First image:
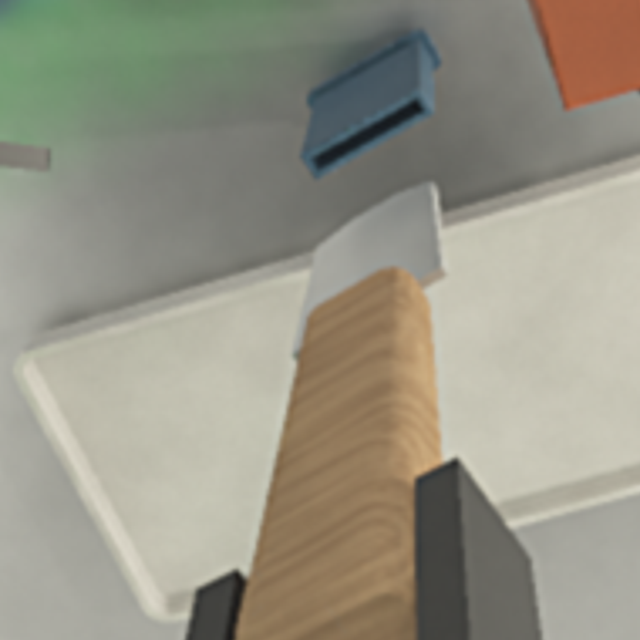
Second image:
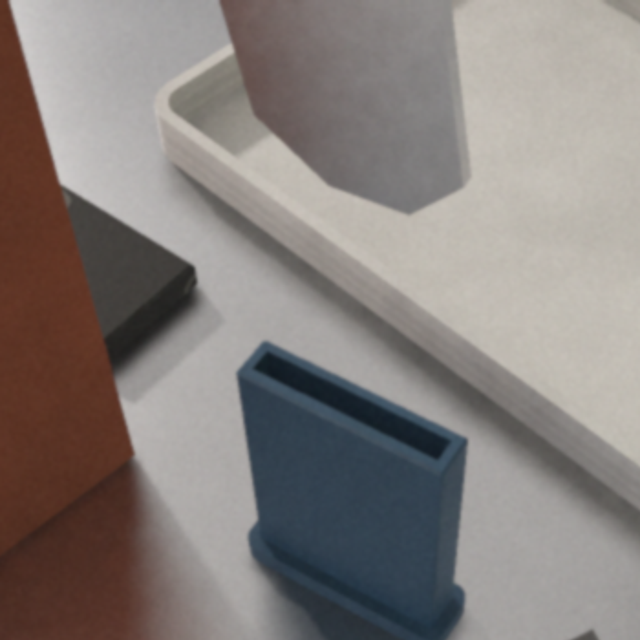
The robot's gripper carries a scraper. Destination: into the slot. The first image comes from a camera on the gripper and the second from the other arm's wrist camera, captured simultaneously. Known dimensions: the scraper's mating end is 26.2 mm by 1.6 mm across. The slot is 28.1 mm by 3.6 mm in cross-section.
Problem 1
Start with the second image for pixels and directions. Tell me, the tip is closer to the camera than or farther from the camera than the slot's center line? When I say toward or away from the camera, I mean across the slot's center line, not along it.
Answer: farther

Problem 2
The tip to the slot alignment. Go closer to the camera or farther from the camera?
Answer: closer

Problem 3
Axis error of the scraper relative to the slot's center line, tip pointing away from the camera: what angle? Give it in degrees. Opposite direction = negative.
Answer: 3

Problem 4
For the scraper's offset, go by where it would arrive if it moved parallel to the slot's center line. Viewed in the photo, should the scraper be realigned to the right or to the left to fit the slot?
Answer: Left

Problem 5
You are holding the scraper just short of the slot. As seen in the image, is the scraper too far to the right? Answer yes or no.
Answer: Yes

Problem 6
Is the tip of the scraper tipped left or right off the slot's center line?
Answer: right

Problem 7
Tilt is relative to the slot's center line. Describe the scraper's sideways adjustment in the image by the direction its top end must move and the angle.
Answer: Right, 8°

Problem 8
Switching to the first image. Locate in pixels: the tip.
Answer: (377, 207)

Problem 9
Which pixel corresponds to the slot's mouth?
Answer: (367, 135)

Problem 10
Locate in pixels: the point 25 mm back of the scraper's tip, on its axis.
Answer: (374, 240)

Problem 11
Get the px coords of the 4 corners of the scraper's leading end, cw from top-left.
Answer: (353, 219), (398, 193), (400, 196), (355, 222)

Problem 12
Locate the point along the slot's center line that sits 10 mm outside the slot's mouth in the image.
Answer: (365, 150)

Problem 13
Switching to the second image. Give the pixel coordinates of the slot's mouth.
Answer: (350, 404)

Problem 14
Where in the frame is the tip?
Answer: (370, 198)

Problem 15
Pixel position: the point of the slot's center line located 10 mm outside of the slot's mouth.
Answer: (348, 353)

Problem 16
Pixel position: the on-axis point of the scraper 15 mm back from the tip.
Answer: (347, 93)

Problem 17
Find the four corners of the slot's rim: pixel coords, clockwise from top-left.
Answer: (267, 350), (452, 441), (437, 460), (251, 368)

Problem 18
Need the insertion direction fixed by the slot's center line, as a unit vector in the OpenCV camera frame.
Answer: [0.00, 0.52, 0.85]

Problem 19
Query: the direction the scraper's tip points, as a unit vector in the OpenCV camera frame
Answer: [0.14, 0.46, 0.87]

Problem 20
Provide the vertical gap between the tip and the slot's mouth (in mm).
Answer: 30.6

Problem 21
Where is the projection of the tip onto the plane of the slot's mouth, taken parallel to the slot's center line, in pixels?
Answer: (371, 373)

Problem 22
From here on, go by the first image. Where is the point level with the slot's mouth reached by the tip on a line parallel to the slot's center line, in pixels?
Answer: (381, 155)
